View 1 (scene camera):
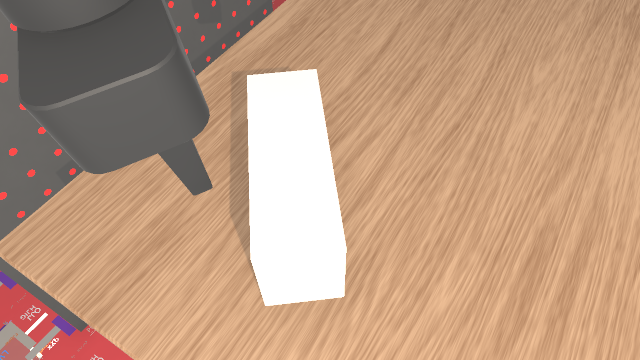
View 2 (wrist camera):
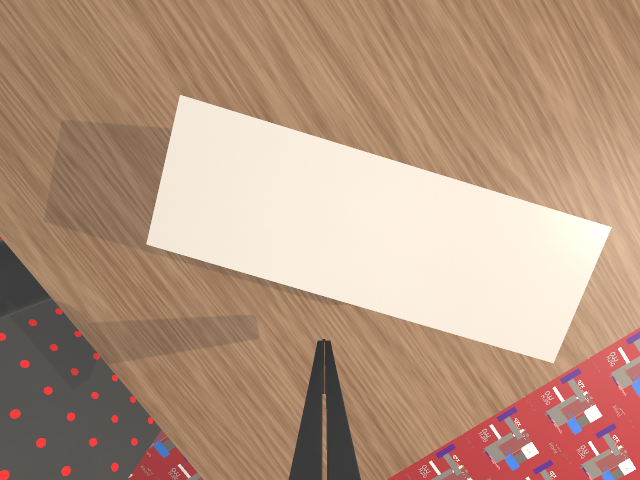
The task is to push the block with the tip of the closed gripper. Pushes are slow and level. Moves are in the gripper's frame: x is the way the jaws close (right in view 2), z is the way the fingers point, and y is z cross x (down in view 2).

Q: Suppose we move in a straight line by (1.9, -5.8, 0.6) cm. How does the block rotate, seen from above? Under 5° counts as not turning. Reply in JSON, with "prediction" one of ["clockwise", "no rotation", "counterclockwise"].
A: {"prediction": "no rotation"}

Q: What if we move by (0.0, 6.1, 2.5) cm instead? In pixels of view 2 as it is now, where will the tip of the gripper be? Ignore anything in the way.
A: (324, 415)

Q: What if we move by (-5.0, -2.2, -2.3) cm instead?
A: (203, 337)

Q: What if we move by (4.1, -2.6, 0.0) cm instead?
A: (410, 303)
